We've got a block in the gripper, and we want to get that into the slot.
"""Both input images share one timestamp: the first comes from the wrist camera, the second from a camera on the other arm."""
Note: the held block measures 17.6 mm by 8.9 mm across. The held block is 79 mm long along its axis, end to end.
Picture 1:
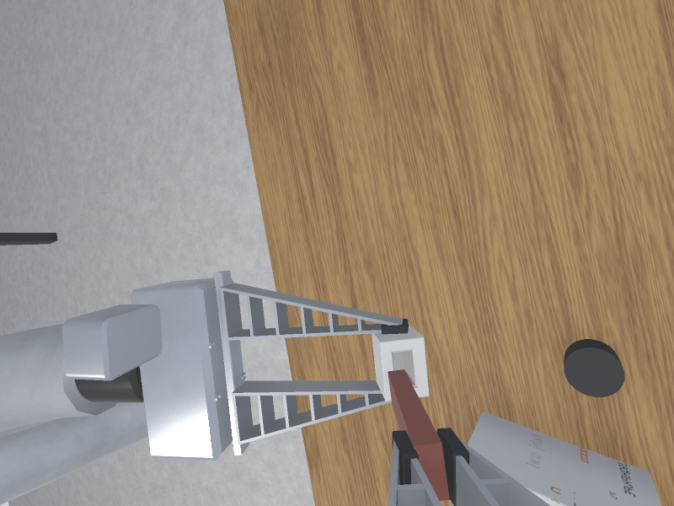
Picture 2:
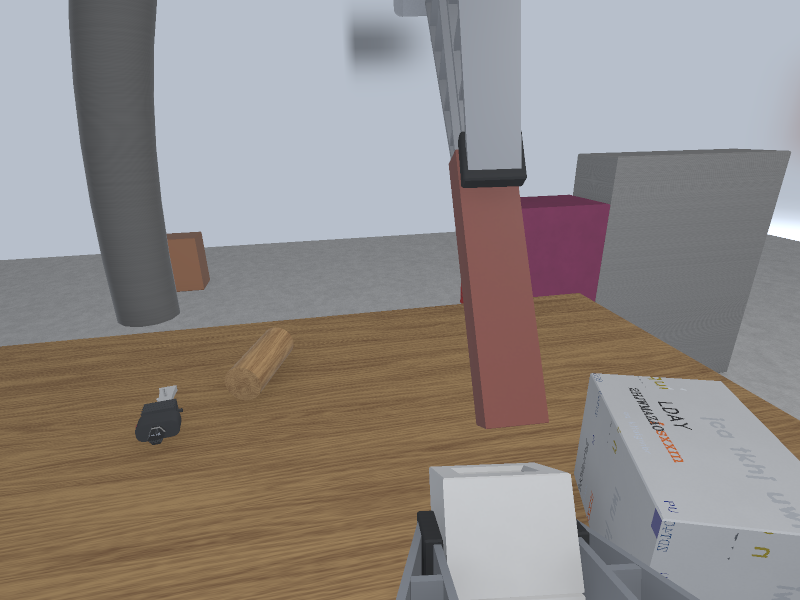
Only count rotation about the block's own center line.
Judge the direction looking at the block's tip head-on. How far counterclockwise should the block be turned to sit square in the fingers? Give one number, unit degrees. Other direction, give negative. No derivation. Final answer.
6
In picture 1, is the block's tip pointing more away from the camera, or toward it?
away
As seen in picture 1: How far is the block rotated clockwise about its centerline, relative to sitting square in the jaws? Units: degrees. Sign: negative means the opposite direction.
-6
